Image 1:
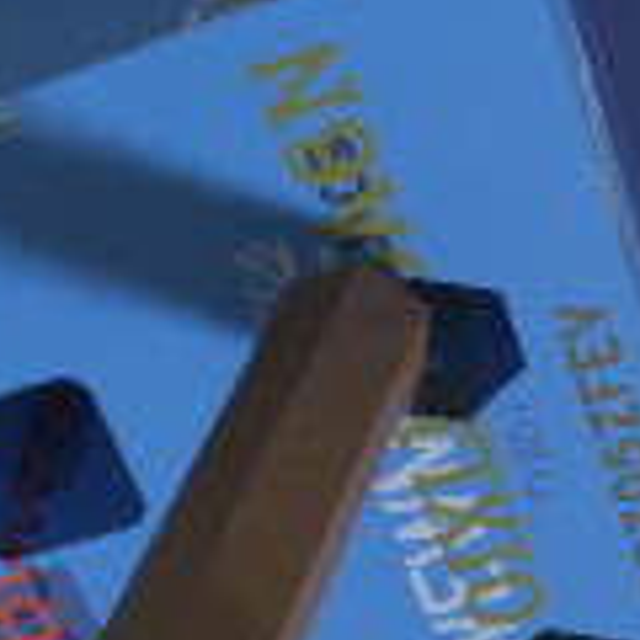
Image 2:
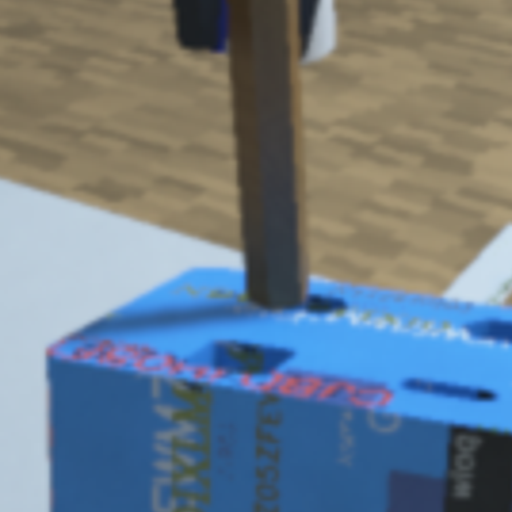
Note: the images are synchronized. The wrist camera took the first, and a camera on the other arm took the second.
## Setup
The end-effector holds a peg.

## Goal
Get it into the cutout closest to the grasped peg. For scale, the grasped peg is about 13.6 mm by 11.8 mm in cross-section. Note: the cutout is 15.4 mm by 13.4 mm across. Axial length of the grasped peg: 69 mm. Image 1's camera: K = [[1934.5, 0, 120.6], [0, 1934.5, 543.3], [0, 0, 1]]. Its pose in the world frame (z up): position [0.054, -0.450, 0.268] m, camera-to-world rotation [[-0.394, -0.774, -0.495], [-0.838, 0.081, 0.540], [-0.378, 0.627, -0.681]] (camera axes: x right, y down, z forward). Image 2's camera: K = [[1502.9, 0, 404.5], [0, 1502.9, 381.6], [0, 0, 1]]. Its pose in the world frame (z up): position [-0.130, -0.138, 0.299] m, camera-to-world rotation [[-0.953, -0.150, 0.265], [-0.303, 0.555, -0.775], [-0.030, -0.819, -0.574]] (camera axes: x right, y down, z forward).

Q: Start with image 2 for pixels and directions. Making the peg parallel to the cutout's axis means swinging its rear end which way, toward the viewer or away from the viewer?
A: Away
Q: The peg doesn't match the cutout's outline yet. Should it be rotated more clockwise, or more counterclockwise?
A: It should be rotated more counterclockwise.
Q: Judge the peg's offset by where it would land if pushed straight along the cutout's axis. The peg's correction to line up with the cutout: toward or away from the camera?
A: Away
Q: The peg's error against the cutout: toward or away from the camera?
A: Toward
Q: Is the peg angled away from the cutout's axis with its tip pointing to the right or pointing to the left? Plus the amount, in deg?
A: Right, 4 deg
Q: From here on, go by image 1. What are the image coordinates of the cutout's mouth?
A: (439, 351)
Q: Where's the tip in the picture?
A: (360, 319)
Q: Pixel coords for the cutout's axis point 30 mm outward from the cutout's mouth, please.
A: (442, 554)
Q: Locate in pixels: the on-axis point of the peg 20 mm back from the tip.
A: (288, 465)
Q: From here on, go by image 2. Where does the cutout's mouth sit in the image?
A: (314, 303)
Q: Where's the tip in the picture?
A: (278, 297)
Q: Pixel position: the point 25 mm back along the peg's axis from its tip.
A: (272, 189)
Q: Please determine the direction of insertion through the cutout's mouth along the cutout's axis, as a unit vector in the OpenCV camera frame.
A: [-0.06, 0.94, 0.33]
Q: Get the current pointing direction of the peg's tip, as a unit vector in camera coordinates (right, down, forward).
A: [0.00, 0.82, 0.57]
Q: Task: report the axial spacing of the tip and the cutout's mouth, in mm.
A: 1.8 mm
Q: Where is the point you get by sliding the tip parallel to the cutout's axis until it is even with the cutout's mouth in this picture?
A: (278, 305)
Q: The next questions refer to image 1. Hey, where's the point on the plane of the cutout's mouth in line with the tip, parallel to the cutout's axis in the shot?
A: (360, 309)
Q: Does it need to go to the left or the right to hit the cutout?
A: right
